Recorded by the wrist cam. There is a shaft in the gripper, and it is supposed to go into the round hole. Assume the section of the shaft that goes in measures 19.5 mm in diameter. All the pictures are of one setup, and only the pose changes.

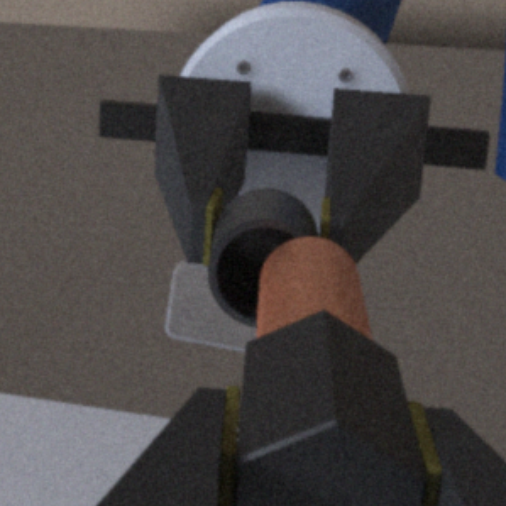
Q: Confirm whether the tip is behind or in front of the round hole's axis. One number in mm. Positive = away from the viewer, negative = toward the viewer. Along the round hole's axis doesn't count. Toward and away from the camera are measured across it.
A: 0.6

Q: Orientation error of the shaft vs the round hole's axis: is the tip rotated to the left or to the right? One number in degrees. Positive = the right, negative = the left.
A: 1

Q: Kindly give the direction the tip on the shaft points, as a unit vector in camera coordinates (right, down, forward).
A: [0.09, -0.22, 0.97]

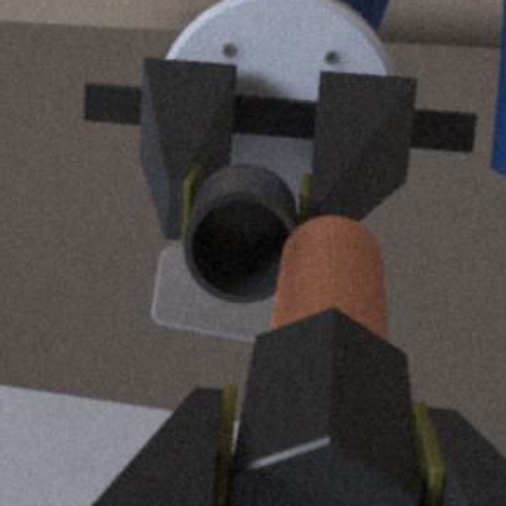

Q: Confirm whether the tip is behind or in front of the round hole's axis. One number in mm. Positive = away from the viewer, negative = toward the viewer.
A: 2.2

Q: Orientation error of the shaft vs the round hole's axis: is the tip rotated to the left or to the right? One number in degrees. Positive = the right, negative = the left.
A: 5

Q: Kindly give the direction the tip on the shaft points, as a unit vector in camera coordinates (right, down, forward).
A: [0.15, -0.30, 0.94]

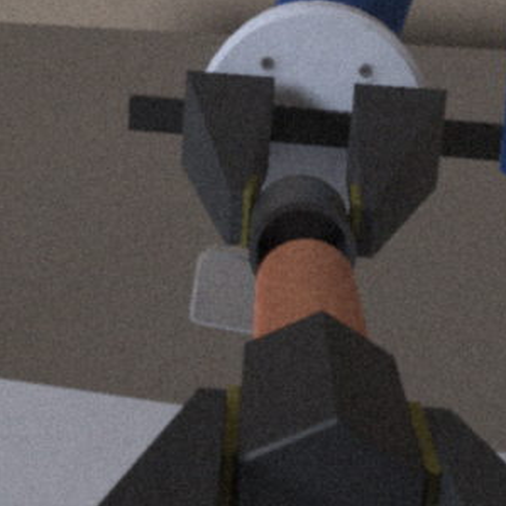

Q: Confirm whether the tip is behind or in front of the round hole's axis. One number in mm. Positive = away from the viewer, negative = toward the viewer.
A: 0.0

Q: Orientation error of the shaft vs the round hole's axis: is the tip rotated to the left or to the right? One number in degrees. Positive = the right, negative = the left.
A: 0

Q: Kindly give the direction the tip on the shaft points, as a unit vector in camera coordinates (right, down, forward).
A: [0.07, -0.21, 0.98]

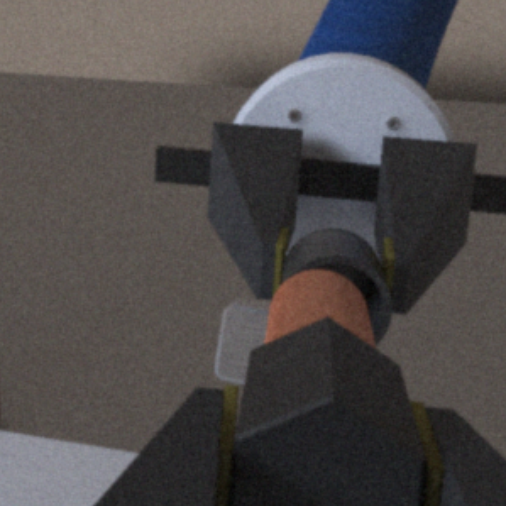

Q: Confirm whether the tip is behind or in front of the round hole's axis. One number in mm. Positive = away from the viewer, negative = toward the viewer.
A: -3.5

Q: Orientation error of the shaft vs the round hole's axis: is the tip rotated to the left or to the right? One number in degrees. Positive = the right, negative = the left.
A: 1

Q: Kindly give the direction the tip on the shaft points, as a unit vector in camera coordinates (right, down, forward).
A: [0.11, -0.09, 0.99]

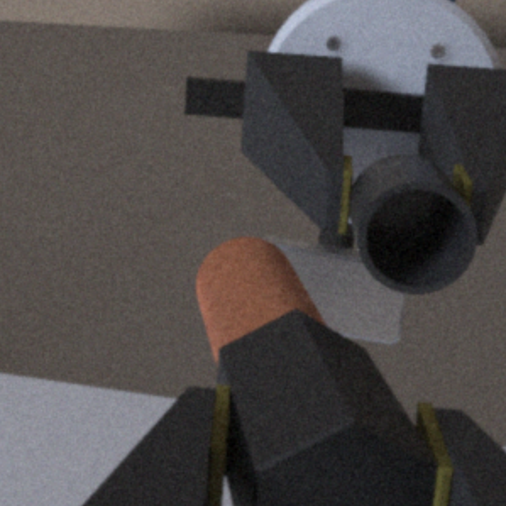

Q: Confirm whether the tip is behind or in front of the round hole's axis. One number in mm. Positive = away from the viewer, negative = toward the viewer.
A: 1.8

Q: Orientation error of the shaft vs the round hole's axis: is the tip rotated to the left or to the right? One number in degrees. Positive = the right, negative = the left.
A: -11

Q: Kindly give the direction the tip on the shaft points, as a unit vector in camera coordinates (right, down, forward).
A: [-0.12, -0.22, 0.97]

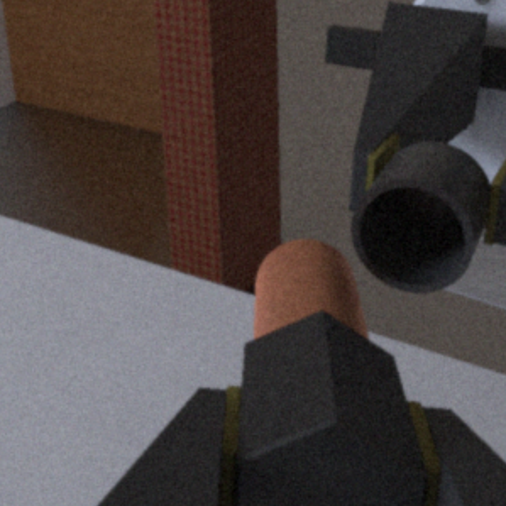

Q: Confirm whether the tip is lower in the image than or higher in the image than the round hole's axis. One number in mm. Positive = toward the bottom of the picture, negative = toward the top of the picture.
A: 12.5

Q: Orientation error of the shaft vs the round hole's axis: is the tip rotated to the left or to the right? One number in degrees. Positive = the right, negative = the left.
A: -20

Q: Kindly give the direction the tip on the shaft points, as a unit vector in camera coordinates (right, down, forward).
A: [0.07, -0.21, 0.98]

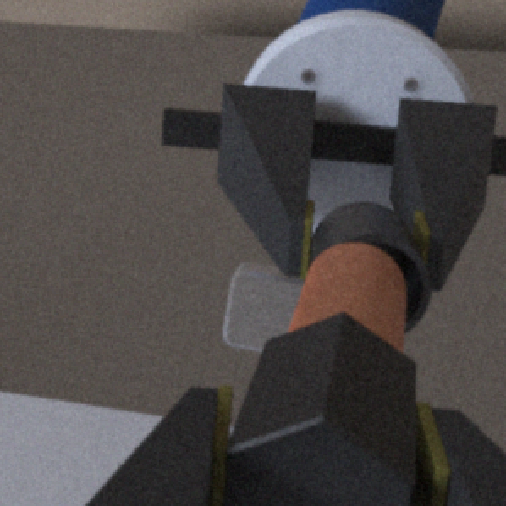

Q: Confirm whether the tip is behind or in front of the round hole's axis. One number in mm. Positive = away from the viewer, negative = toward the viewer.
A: -3.1

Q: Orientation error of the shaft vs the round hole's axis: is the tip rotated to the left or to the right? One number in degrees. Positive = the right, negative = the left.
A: 8

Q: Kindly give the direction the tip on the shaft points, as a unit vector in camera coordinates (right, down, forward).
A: [0.22, -0.20, 0.95]
